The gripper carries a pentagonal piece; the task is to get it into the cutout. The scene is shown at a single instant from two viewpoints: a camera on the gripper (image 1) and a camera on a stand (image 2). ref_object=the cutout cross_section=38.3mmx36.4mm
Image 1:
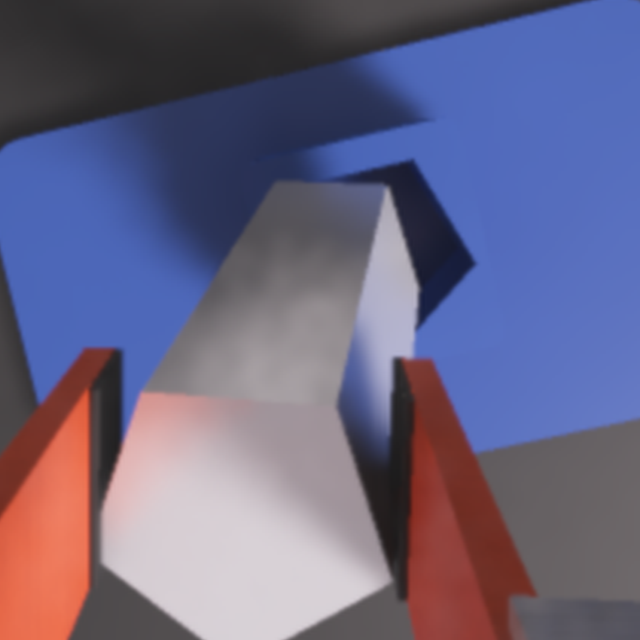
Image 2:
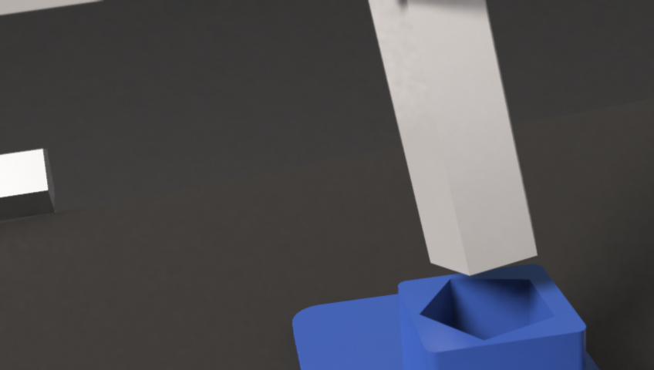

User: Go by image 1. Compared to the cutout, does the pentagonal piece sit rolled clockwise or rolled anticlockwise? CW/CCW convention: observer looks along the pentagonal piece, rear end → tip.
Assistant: clockwise
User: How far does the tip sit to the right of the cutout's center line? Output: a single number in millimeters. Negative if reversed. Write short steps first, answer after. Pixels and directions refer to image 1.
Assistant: Tip at (329, 256), cutout at (372, 254)
Gap along the axis ≈ 12.8 mm
Pushed straight in, it lands at (328, 249)
Its miss has a component of 43.4 px to the left
Scale that way ≈ 5.18 px/mm
Offset = 43.4 / 5.18 = 8.4 mm
Answer: -8.4
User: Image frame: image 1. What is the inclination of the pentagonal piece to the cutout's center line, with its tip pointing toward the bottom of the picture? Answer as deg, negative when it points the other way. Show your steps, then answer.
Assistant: Tip at (329, 256)
50 mm back along its center line: (295, 354)
If it were straight, that would be at (333, 296)
The difference has a component of 59.4 px toward the bottom of the picture
At about 6.91 px/mm, that's 59.4 / 6.91 = 8.6 mm
Its rear end leans asin(8.6 / 50) = 10° that way, so its tip points toward the top of the picture
Answer: -10
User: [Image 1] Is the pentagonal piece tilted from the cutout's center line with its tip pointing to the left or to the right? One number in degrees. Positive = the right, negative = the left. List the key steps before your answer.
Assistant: Tip at (329, 256)
50 mm back along its center line: (295, 354)
If it were straight, that would be at (333, 296)
The difference has a component of 37.7 px to the left
At about 7.0 px/mm, that's 37.7 / 7.0 = 5.4 mm
Its rear end leans asin(5.4 / 50) = 6° that way, so its tip points to the right
Answer: 6
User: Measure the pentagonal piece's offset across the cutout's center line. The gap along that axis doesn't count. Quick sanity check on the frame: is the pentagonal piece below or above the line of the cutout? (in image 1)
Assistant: Above
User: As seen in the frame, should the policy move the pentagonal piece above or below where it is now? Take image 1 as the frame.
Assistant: Below
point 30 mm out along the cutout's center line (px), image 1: (380, 274)
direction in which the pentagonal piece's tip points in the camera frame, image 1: [0.18, -0.25, 0.95]
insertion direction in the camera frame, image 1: [0.07, -0.08, 0.99]
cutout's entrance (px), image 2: (487, 304)
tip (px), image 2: (488, 252)
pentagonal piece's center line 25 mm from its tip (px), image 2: (470, 171)
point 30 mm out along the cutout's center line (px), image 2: (484, 209)
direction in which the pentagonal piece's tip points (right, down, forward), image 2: [0.24, 0.94, 0.24]
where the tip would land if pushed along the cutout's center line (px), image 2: (489, 291)
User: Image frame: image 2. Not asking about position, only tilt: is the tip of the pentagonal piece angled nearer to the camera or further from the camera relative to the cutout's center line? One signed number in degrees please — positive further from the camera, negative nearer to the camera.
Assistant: -6
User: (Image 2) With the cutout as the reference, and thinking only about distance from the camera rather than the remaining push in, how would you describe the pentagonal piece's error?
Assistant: Further from the camera than the target
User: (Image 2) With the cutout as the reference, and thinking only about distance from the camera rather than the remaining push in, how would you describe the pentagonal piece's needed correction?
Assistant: Closer to the camera
